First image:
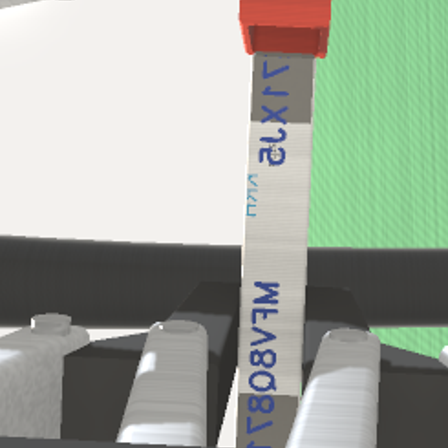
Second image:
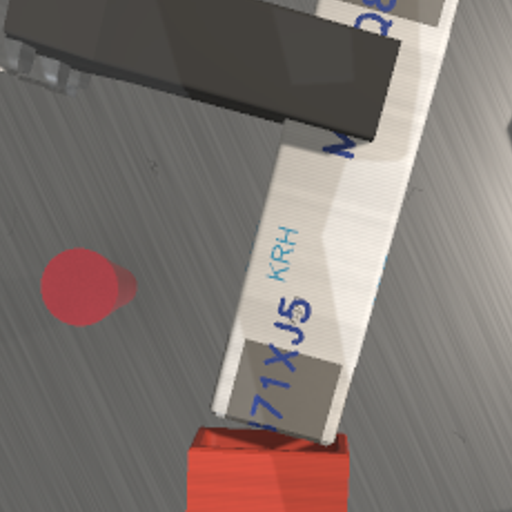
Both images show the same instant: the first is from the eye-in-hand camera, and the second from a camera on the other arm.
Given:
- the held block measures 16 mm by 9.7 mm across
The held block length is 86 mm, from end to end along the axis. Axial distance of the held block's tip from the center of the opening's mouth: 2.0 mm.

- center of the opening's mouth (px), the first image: (285, 41)
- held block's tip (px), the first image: (285, 54)
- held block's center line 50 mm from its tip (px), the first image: (270, 372)
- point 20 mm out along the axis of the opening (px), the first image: (277, 169)
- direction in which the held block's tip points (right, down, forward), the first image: [0.05, -1.00, -0.04]
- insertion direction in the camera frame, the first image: [0.05, -0.98, 0.18]
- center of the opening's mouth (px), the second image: (270, 440)
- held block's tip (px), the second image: (271, 424)
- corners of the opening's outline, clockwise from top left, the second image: (206, 428), (337, 434), (339, 452), (199, 445)
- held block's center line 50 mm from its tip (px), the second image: (380, 26)
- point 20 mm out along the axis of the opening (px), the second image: (277, 282)
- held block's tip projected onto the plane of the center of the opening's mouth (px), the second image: (270, 439)
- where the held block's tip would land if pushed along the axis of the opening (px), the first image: (285, 41)
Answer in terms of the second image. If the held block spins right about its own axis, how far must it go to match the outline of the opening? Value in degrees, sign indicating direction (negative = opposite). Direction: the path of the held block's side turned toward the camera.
0.0
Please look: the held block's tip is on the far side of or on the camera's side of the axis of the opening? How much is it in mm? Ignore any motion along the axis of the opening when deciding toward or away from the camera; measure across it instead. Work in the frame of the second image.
0 mm
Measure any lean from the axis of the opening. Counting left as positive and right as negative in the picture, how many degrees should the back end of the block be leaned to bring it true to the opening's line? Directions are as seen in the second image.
12.5°
